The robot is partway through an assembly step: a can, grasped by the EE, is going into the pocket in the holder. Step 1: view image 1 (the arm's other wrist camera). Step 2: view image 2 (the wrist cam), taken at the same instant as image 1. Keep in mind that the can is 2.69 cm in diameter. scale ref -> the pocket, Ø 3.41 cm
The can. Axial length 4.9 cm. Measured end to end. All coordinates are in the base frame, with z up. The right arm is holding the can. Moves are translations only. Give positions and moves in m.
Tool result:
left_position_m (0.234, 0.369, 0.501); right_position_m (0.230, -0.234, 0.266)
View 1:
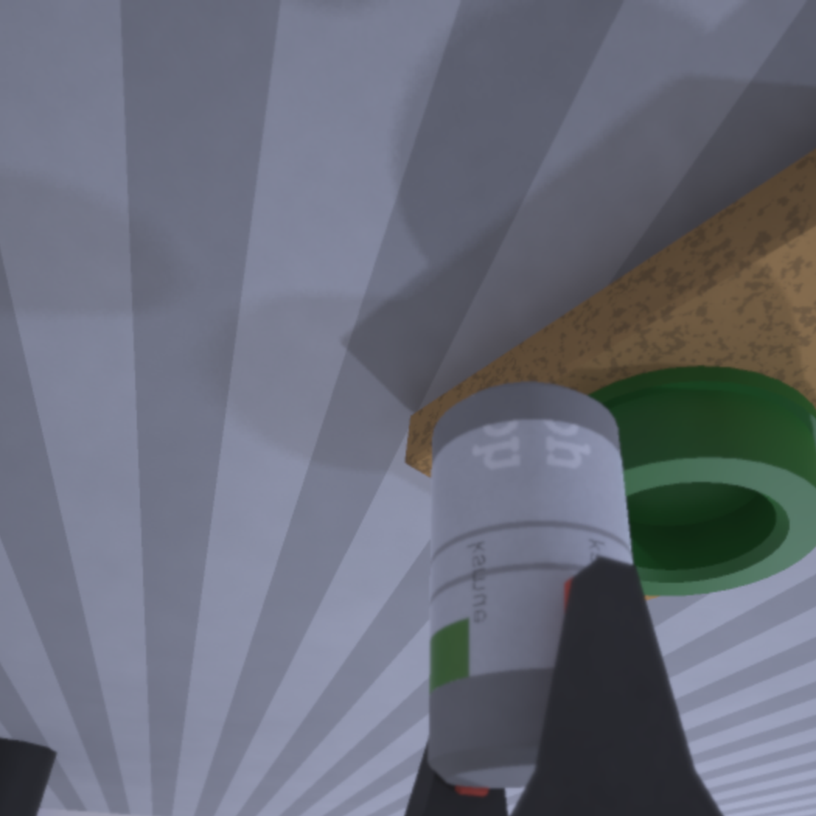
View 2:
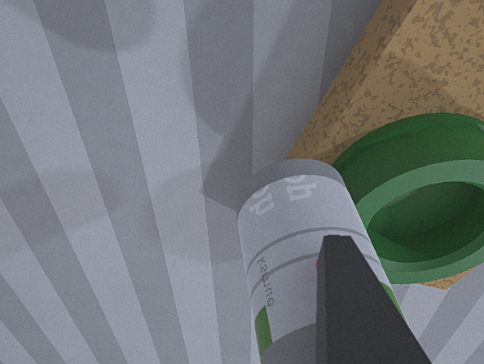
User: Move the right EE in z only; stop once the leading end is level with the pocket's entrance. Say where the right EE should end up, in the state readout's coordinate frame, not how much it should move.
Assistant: (0.230, -0.234, 0.265)

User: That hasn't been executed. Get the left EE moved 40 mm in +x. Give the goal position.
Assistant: (0.274, 0.369, 0.501)
